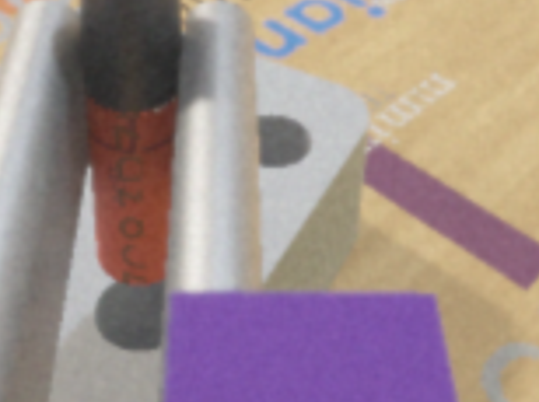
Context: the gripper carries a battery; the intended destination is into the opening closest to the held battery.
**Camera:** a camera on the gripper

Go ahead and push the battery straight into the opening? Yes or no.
Yes. It's lined up and straight, so slide it straight in.
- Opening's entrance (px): (141, 310)
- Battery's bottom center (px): (141, 252)
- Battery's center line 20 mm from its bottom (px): (135, 122)
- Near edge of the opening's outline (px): (143, 351)
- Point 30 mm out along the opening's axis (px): (134, 120)
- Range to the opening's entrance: 14.1 cm
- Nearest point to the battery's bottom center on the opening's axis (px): (139, 254)
